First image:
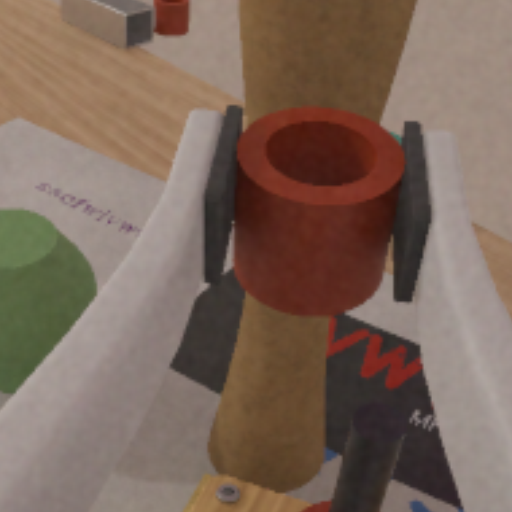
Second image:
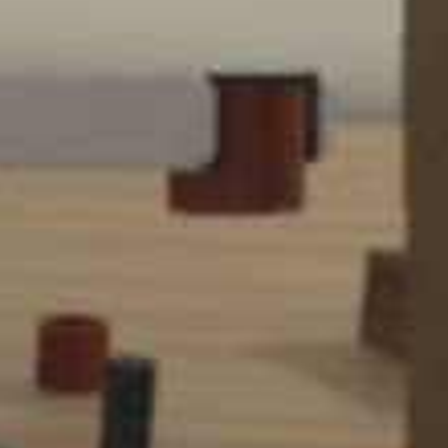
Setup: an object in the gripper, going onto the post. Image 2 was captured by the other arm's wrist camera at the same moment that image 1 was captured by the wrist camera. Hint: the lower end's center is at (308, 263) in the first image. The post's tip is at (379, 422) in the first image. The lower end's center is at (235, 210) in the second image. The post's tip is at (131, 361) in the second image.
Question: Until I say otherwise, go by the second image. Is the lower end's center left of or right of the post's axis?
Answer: Right
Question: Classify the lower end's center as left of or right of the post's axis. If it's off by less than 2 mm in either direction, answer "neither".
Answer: Right
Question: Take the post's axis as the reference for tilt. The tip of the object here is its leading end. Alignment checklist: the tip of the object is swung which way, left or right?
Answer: right
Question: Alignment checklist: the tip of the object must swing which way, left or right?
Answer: left
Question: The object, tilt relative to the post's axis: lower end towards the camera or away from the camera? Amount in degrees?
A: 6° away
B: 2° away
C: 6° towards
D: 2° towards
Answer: C
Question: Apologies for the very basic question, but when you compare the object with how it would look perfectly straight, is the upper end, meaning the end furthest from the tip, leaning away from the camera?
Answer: Yes
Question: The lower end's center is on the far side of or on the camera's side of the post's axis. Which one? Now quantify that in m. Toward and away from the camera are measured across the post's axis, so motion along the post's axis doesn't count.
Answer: 0.006 m to the far side
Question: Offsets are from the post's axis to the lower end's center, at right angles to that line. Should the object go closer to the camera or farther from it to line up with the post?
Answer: Closer
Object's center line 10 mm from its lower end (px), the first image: (315, 203)
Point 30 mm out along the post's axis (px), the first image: (424, 251)
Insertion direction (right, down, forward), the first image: [-0.06, 0.91, 0.40]
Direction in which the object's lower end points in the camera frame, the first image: [-0.02, 0.86, 0.50]
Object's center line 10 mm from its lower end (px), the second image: (236, 141)
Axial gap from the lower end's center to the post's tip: 0.022 m
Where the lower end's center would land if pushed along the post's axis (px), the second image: (222, 358)
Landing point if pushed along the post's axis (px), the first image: (289, 382)
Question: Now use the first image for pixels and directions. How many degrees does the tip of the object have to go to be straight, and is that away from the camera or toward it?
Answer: 7°, toward the camera
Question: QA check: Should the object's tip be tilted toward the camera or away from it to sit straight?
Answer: The tip should be tilted 7° toward the camera.
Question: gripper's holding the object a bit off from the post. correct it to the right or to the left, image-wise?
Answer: to the right
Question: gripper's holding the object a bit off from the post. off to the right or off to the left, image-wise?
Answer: to the left
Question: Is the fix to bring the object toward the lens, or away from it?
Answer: Toward the lens, 5 mm.
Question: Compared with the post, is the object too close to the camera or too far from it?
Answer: Too far
